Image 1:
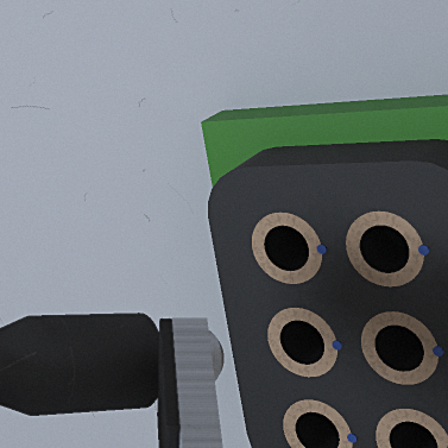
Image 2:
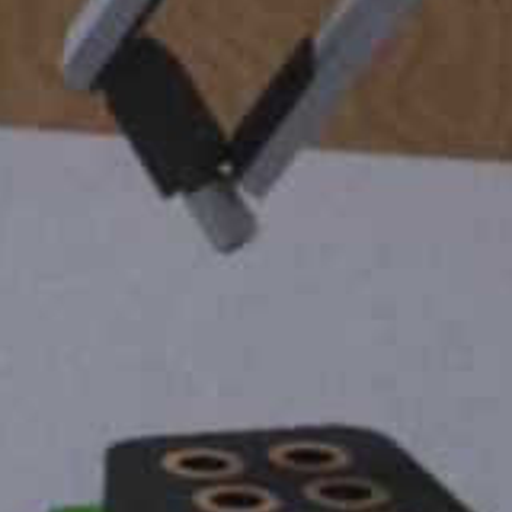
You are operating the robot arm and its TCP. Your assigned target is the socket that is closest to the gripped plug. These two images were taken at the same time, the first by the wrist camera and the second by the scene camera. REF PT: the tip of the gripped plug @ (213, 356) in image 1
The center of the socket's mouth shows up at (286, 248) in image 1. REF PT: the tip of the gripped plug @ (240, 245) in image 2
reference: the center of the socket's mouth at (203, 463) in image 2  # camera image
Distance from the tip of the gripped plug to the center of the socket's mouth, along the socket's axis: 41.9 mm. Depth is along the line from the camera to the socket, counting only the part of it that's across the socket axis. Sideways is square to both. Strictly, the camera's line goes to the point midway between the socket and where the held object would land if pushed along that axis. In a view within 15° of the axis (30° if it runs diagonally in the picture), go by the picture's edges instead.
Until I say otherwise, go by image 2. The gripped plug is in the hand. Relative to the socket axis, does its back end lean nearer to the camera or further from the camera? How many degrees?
Further, 10°
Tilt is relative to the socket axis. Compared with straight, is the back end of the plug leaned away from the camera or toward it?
Away from the camera
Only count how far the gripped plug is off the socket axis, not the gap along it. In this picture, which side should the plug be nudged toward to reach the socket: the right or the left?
It should be nudged toward the left.
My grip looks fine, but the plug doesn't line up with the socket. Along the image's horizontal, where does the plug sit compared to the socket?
To the right of it.
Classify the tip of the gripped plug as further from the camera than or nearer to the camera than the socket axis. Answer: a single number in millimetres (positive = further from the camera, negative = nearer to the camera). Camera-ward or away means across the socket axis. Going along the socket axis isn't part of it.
-3
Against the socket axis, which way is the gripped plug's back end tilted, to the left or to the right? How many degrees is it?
Left, 33°
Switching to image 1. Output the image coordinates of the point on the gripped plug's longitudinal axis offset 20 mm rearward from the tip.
(108, 361)
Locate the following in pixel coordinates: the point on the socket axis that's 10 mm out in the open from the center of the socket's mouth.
(265, 266)
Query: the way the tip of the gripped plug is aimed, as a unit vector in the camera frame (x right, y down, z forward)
[0.89, 0.06, 0.46]
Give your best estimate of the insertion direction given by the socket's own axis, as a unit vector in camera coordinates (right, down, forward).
[0.53, -0.25, 0.81]
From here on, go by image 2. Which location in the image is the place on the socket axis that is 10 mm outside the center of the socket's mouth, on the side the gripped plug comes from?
(205, 411)
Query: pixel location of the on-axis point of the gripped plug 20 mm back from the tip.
(182, 148)
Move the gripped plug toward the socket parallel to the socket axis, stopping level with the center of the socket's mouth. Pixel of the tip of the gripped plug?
(232, 469)
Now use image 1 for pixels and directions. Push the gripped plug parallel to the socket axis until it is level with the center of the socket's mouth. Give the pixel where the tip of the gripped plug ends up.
(308, 267)
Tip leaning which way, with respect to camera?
Toward the camera.
